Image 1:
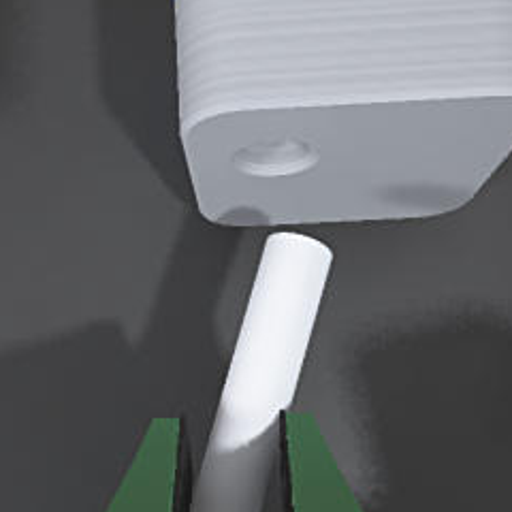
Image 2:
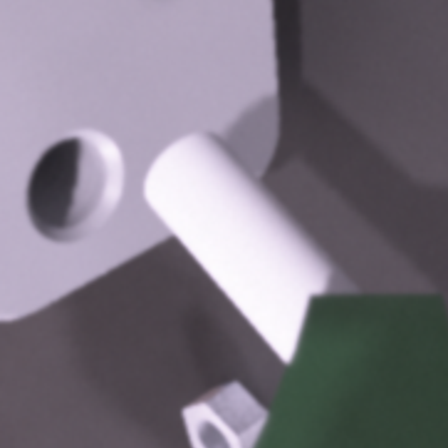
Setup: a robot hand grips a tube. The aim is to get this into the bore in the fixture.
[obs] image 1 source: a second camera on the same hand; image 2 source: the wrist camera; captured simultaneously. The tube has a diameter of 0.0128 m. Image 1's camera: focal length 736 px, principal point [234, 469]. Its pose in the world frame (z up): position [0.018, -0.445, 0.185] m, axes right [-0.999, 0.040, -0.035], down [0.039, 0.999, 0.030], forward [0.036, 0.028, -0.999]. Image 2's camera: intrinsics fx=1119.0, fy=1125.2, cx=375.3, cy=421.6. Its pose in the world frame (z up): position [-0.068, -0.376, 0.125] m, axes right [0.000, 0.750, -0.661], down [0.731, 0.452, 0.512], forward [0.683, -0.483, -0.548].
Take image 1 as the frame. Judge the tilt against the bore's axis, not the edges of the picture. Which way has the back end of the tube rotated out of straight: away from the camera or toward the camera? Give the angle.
Toward the camera, 8°
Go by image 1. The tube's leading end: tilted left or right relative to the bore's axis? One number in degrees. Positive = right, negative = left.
18
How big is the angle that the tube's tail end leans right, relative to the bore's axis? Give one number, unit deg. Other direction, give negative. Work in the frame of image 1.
-18
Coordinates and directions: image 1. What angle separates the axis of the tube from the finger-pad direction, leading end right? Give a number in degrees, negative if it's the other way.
18
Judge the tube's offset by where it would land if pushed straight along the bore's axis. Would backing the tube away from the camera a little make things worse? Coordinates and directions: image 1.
Yes
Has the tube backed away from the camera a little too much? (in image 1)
Yes
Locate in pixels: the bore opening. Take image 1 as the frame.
[275, 159]
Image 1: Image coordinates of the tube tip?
[299, 249]
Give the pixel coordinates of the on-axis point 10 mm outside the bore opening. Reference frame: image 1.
[277, 215]
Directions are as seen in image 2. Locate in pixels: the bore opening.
[76, 187]
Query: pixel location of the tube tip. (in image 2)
[186, 171]
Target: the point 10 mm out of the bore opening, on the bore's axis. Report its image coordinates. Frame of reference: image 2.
[122, 214]
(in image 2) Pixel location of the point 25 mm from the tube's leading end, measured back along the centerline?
[300, 300]
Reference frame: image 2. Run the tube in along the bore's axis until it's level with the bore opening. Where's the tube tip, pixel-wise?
[119, 136]
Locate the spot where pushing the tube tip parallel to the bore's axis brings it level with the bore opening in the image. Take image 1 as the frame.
[296, 175]
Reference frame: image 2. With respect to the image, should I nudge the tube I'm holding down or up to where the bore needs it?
down
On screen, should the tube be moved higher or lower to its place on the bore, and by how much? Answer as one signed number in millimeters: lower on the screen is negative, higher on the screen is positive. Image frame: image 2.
-9.0 mm
